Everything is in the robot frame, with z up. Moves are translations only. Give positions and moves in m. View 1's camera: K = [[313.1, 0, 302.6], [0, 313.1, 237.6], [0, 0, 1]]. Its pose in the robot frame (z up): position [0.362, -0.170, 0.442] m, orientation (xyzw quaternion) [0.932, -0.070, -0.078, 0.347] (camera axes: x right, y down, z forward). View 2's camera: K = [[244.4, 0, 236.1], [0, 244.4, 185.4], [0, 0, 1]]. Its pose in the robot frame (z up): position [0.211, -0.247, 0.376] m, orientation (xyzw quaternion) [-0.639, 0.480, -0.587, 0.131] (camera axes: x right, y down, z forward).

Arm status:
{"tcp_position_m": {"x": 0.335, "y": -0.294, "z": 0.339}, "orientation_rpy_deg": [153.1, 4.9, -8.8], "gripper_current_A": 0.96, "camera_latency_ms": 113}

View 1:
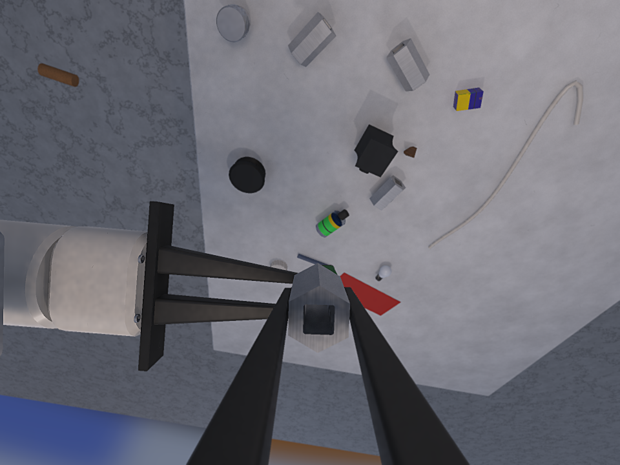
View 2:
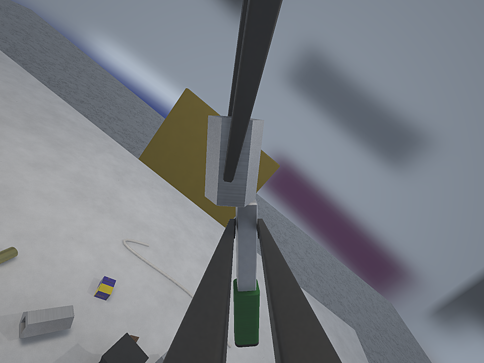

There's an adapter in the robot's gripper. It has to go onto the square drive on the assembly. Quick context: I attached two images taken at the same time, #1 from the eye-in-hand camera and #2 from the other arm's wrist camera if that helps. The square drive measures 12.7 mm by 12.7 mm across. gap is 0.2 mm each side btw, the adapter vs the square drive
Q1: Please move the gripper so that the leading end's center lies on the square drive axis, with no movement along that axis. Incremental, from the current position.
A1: {"x": 0.008, "y": -0.009, "z": 0.006}
